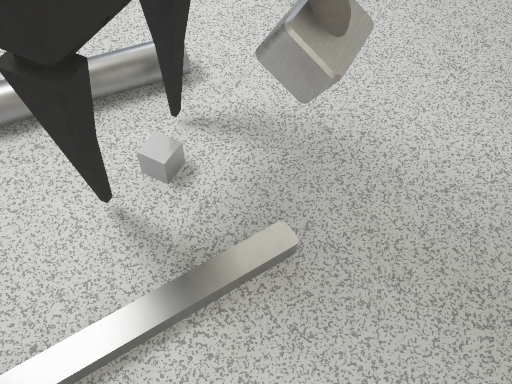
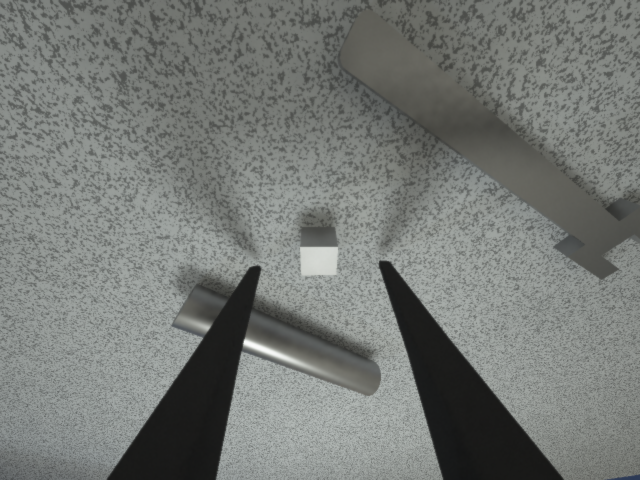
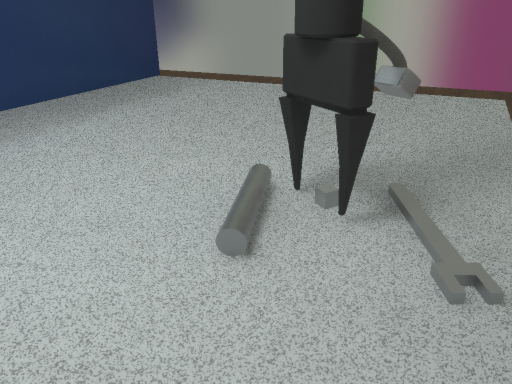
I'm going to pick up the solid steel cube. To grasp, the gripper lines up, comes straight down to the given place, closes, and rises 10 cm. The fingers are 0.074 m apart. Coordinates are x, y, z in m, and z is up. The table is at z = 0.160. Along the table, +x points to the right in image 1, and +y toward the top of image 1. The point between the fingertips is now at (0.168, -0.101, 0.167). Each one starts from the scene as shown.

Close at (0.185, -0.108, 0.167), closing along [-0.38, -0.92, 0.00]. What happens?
It's held firmly, and lifts cleanly.

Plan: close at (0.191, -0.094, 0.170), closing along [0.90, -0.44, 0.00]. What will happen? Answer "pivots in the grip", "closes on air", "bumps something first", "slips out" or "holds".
closes on air

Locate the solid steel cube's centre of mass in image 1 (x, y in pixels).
(161, 157)

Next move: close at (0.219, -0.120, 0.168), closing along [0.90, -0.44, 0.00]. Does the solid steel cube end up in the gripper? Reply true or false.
false

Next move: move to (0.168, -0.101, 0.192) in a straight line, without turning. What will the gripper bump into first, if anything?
Nothing

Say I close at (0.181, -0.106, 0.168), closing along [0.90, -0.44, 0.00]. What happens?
It's held firmly, and lifts cleanly.

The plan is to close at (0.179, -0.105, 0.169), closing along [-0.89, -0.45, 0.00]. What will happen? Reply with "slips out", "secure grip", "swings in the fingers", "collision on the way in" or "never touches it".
secure grip

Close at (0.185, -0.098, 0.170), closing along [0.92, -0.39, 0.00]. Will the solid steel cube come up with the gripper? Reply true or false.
true

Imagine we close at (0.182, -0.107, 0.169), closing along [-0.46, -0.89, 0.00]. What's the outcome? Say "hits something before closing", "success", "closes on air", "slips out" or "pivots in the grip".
success

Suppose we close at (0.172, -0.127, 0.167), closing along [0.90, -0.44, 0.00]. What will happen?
The fingers miss it, and close on air.

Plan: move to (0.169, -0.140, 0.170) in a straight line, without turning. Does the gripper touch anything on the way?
Yes.

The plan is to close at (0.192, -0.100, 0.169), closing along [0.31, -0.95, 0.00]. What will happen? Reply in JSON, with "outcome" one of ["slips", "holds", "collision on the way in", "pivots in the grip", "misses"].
{"outcome": "slips"}

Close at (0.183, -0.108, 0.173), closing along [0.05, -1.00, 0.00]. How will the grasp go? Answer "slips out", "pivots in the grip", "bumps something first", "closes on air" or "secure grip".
secure grip
